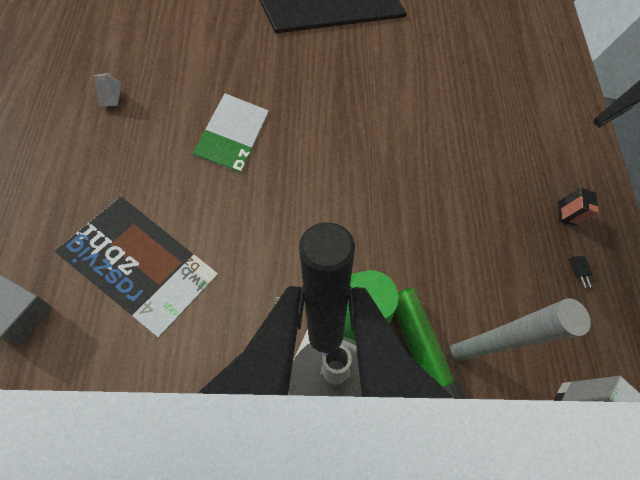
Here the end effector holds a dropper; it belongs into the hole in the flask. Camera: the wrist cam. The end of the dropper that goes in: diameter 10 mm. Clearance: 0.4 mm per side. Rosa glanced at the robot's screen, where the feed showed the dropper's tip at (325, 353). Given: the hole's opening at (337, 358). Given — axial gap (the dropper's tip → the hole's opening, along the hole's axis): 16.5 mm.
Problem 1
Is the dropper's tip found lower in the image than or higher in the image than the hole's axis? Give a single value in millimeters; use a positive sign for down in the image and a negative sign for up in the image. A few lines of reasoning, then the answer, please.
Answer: Tip at (325, 353), hole at (337, 358)
Gap along the axis ≈ 16.5 mm
Pushed straight in, it lands at (325, 362)
Its miss has a component of 4.5 px down in the image
Scale that way ≈ 2.12 px/mm
Offset = 4.5 / 2.12 = 2.1 mm
Answer: 2.1
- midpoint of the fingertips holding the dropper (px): (326, 293)
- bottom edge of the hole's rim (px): (337, 369)
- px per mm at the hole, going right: 2.1
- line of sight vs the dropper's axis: 15°
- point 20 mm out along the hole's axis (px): (338, 346)
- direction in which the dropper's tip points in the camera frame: [0.01, 0.49, 0.87]
